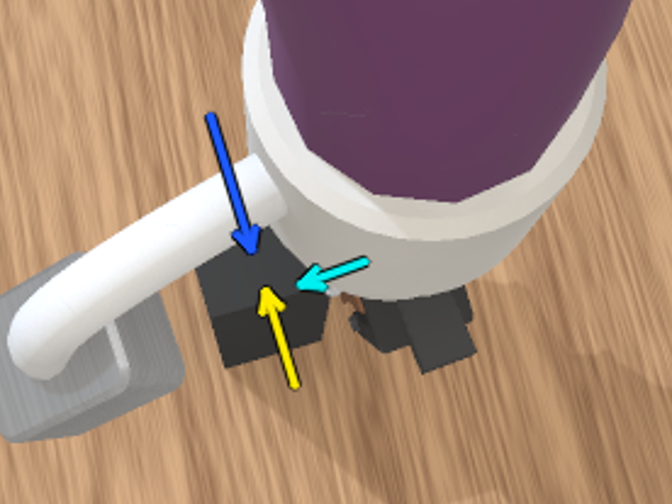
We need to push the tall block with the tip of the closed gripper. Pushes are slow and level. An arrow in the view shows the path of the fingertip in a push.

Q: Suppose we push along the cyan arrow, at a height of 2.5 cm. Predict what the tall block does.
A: It slides along with almost no turn.
